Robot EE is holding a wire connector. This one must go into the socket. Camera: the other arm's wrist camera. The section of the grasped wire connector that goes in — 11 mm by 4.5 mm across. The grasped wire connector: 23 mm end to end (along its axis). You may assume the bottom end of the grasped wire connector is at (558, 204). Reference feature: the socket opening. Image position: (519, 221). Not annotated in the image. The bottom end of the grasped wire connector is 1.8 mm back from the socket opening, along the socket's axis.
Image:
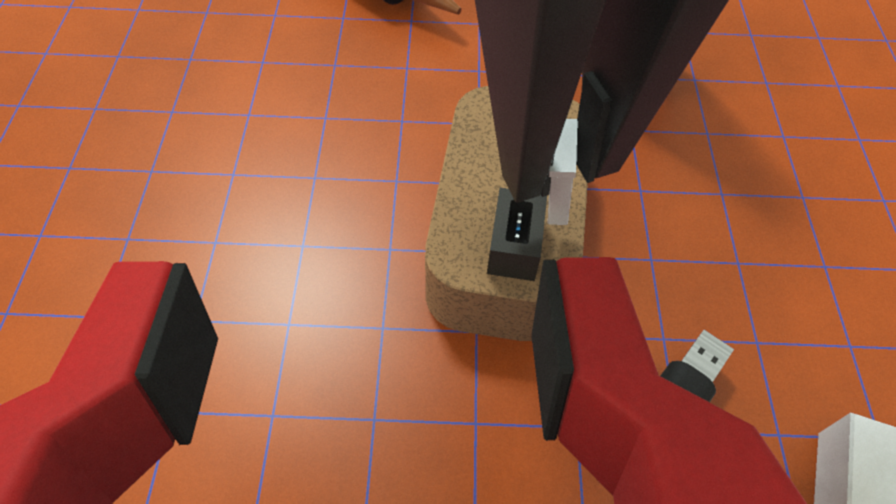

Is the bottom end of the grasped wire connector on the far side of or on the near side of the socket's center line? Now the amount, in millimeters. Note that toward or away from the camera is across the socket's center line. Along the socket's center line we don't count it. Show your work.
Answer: Leading end at (558, 204), socket at (519, 221)
Gap along the axis ≈ 1.8 mm
Pushed straight in, it lands at (557, 208)
Its miss has a component of 20.4 px to the far side
Scale that way ≈ 3.53 px/mm
Offset = 20.4 / 3.53 = 5.8 mm
=> far side, 5.8 mm
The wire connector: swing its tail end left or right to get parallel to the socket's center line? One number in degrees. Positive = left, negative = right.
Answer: -5
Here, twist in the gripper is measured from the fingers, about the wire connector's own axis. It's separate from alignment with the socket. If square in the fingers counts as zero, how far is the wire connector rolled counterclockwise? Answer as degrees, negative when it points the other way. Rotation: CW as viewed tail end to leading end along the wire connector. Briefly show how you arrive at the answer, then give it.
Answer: Across its leading end, its midline runs from (548, 203) to (568, 204)
Square in the fingers, that would run from (549, 207) to (567, 200)
So it's rolled about 25° clockwise
=> -25
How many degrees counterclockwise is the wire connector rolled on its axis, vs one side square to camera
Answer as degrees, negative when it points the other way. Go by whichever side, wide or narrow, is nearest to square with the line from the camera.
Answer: +2
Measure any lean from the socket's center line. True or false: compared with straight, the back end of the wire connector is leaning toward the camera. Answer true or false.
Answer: true
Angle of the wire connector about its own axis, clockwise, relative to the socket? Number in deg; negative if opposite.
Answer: -3
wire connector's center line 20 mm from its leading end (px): (562, 153)
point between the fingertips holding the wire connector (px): (560, 175)
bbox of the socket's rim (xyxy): [504, 199, 533, 244]
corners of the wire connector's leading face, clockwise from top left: (549, 182), (569, 183), (567, 225), (547, 224)
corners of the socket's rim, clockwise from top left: (510, 199), (533, 202), (528, 244), (504, 240)
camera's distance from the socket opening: 15.3 cm
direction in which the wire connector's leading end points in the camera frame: [0.10, 0.44, 0.89]
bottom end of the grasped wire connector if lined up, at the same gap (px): (520, 216)
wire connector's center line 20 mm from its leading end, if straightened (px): (574, 144)
